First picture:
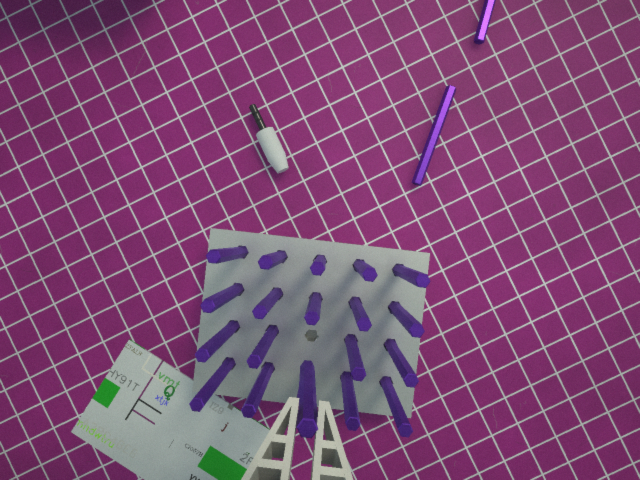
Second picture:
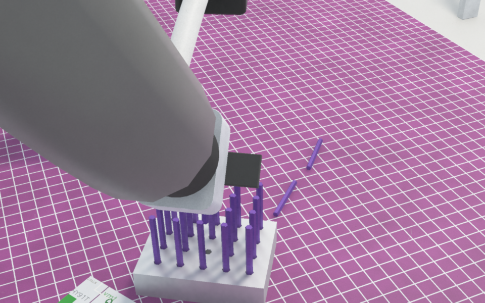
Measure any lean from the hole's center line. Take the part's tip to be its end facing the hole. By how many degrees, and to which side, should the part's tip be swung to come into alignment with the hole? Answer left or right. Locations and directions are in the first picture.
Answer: 3 degrees, right
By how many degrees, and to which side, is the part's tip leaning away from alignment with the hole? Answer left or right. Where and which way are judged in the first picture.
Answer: 3 degrees, left
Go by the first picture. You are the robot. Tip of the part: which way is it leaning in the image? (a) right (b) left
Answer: b
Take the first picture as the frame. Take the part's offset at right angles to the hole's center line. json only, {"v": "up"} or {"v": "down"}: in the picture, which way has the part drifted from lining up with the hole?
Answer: {"v": "down"}
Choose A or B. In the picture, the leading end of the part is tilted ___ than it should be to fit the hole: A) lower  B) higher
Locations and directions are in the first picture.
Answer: A
